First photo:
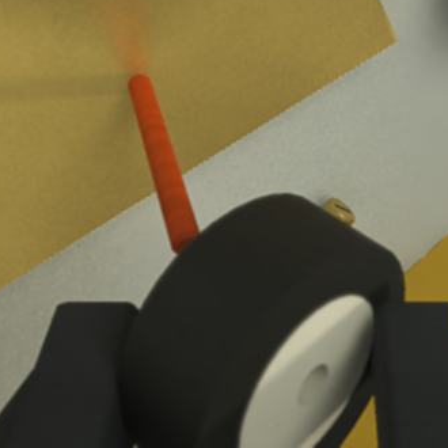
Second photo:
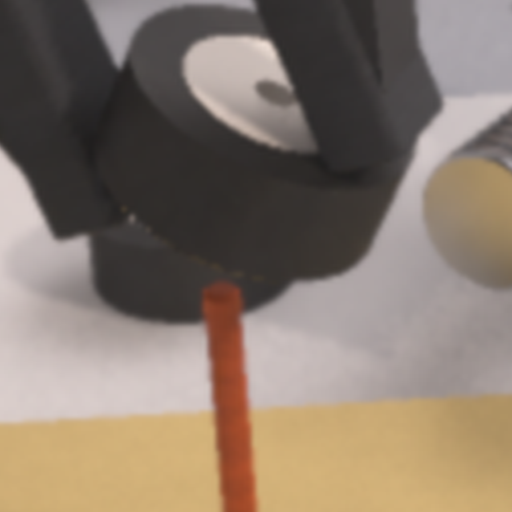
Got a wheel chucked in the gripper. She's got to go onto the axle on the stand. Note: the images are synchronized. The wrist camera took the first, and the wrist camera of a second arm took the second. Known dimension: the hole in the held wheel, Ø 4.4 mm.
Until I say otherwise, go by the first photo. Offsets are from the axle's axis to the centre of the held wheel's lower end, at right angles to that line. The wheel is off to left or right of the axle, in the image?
Right
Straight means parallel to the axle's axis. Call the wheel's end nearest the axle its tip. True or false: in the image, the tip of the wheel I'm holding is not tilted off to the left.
False
